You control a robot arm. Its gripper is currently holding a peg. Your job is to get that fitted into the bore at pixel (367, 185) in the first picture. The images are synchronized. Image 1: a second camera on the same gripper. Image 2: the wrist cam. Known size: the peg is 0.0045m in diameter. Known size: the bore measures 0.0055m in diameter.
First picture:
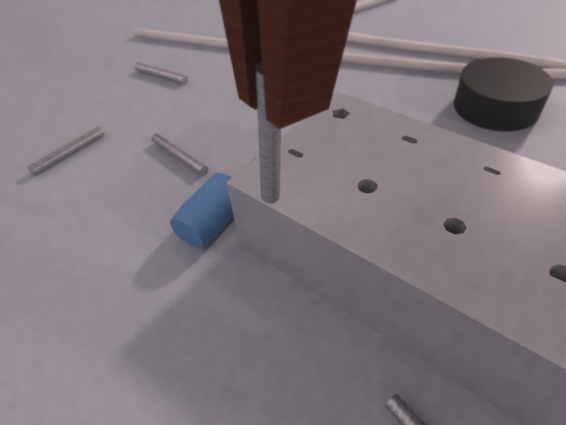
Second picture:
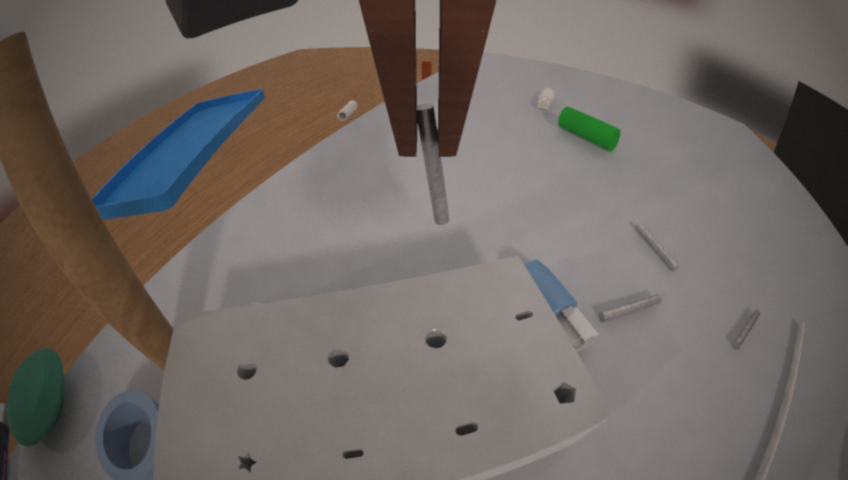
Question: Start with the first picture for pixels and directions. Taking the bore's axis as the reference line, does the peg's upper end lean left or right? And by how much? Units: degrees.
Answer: 5° right
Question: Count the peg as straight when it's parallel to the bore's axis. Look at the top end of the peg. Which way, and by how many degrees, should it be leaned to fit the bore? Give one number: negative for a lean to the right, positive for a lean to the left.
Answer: +5°
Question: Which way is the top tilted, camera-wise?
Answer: Toward the camera.
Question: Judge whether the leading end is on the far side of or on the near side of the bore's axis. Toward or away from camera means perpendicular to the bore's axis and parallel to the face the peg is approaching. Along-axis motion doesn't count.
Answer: near side
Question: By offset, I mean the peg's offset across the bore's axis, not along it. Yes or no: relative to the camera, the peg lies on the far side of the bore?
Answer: No
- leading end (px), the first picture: (270, 195)
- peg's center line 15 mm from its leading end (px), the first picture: (269, 151)
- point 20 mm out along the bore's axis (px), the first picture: (373, 128)
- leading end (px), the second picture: (441, 220)
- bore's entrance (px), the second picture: (435, 338)
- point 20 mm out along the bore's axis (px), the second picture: (437, 291)
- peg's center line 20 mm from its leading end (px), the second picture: (432, 160)
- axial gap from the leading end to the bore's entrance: 14.7 mm
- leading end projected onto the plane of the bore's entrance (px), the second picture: (440, 255)
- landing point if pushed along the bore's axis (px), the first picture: (275, 235)
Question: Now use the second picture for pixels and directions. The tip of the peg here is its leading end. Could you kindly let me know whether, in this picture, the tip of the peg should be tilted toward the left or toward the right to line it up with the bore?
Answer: The tip should be tilted toward the left.
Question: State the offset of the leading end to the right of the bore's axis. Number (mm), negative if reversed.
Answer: 0.4
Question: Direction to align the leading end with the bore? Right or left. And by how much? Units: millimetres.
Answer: 0.4 mm left
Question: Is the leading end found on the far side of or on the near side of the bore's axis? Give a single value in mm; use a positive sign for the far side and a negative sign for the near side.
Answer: 31.0
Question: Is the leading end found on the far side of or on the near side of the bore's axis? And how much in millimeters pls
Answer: 31.0 mm to the far side
